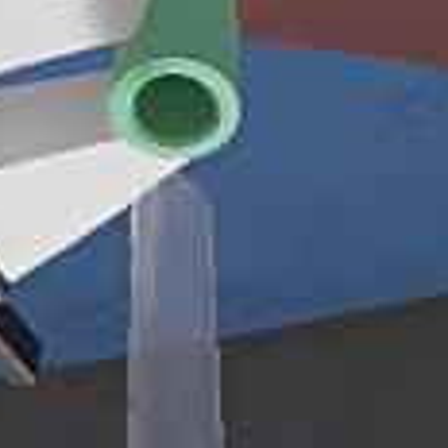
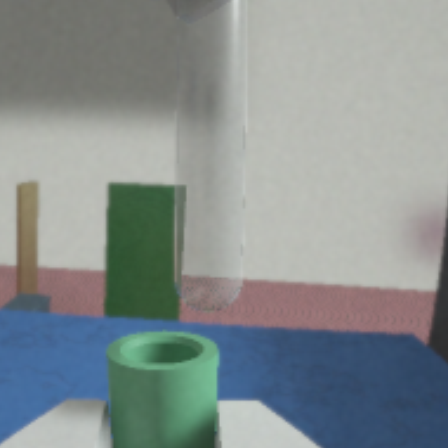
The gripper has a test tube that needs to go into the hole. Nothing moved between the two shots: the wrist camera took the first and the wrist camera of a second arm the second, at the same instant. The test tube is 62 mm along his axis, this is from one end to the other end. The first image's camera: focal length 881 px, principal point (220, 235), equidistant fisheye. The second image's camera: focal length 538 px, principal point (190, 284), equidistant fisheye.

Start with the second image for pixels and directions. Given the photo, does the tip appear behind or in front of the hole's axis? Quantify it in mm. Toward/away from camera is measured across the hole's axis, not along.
in front, 2 mm

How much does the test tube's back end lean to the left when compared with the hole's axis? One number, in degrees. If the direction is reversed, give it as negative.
-0.9

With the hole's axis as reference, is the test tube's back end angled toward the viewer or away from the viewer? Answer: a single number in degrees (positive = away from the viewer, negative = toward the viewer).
2.3

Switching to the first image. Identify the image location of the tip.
(171, 187)

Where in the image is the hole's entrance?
(173, 111)

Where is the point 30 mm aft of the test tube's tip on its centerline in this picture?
(174, 425)

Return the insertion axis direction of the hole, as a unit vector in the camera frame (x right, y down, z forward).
[0.00, -0.73, 0.68]

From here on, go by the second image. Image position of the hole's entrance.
(162, 348)

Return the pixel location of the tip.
(207, 310)

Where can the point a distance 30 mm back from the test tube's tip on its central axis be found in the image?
(211, 58)

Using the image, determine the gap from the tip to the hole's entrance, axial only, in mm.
6 mm

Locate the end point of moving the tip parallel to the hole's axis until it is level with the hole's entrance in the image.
(207, 354)

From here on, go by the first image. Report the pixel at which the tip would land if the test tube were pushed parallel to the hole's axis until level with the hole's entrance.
(173, 153)
